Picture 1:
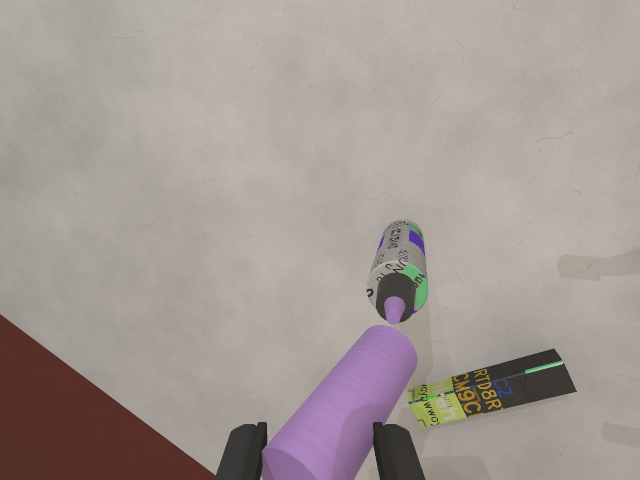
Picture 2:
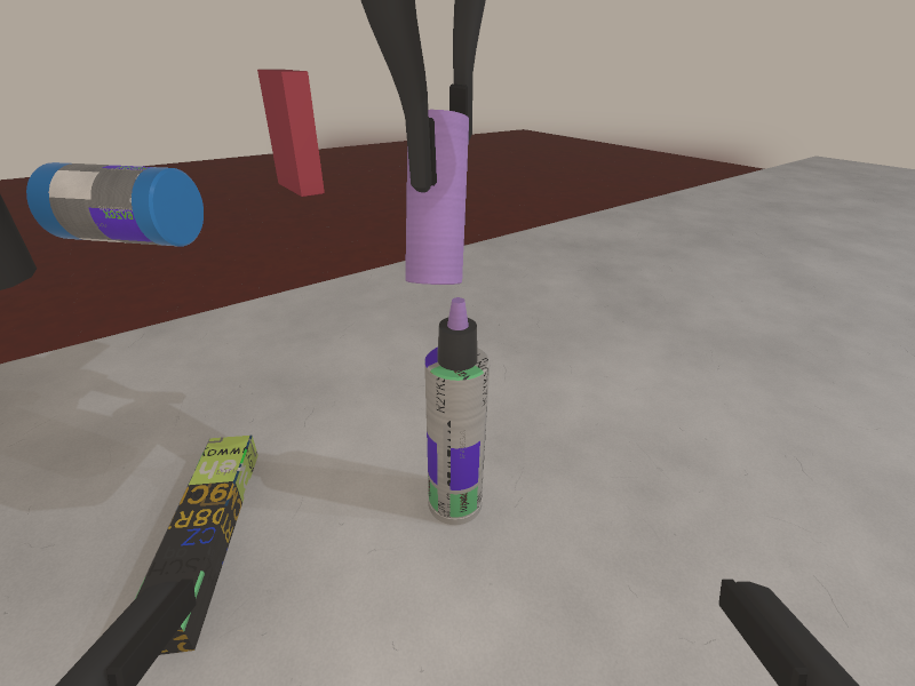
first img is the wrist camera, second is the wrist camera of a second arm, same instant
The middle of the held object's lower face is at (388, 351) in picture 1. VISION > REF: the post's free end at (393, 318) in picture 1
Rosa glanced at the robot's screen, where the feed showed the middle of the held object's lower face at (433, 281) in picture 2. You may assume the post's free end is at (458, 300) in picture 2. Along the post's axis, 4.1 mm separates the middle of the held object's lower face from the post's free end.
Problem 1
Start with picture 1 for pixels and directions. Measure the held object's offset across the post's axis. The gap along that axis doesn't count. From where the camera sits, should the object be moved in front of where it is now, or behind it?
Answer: in front
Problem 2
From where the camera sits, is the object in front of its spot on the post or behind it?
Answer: behind
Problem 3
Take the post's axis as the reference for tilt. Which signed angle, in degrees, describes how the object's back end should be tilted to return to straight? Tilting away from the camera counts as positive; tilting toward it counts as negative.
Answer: -7°
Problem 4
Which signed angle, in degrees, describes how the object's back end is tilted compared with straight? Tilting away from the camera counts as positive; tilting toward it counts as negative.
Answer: +7°
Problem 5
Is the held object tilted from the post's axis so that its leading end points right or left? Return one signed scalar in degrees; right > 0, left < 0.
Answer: 18
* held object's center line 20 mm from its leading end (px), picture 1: (354, 400)
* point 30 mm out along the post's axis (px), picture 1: (384, 389)
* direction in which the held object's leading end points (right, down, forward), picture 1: [0.54, -0.31, 0.78]
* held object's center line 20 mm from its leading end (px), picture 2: (435, 208)
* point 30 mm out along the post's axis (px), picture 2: (460, 191)
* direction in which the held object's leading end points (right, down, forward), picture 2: [-0.04, 0.98, 0.22]
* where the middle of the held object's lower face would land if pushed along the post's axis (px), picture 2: (434, 294)
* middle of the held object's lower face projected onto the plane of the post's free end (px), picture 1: (389, 343)
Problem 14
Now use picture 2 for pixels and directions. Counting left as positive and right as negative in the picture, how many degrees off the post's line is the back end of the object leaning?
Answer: -2°
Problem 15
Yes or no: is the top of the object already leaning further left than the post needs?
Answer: no
